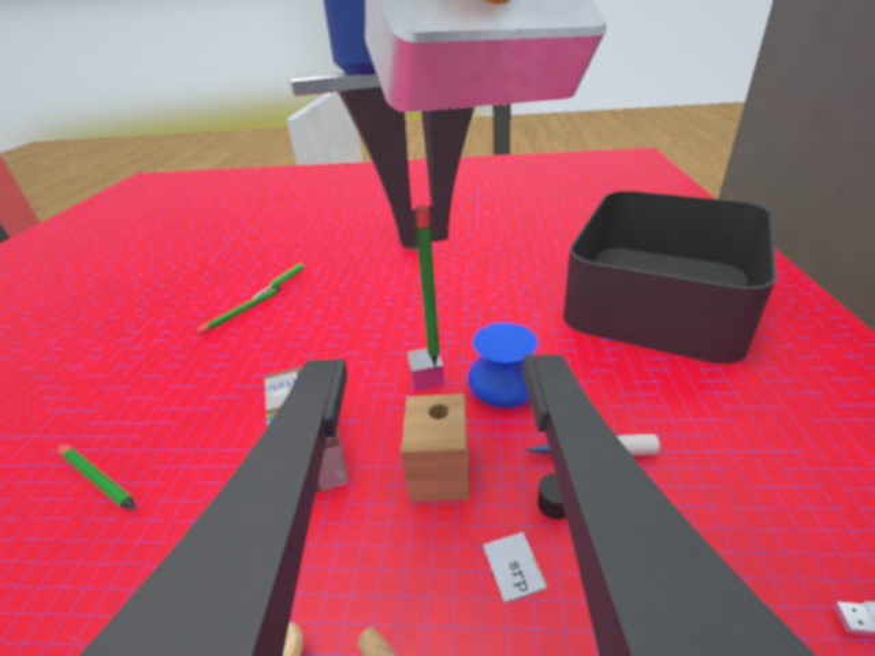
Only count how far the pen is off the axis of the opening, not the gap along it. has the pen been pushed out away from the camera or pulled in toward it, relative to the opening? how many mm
pushed out away from the camera, 13.3 mm
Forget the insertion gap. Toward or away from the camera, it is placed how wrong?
Too far away from the camera
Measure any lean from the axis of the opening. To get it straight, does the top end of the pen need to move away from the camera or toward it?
Toward
